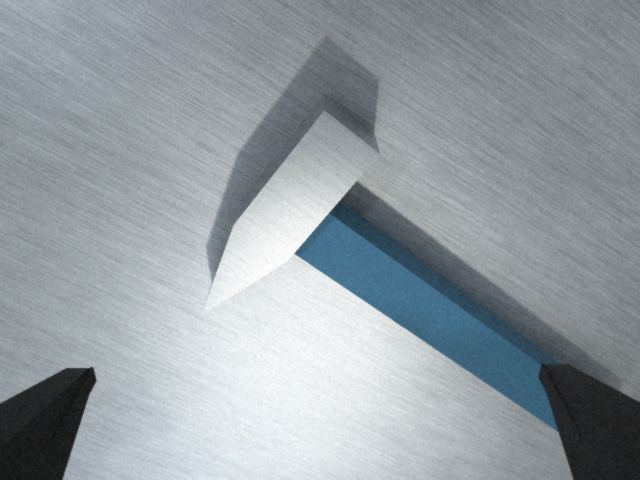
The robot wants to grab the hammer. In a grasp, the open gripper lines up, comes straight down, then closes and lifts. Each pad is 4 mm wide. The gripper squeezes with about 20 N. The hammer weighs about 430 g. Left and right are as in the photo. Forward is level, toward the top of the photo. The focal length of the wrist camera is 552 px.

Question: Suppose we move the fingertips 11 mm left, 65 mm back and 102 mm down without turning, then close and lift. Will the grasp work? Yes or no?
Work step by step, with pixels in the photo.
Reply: Open fingertips: (180, 331) and (407, 329)
Their height above the table: 13 mm
Way in: a finger hits the hammer at (412, 333).
Answer: No
